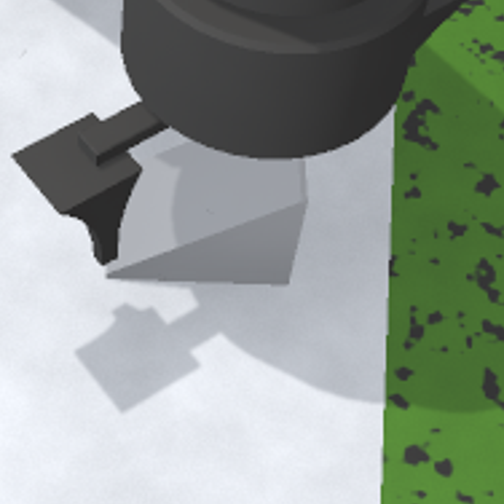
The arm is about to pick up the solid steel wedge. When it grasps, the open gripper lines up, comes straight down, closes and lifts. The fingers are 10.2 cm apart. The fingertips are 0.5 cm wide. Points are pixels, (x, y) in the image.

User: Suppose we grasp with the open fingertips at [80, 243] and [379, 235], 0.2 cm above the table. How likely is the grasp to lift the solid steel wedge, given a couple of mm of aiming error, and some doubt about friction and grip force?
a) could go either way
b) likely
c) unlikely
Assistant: a
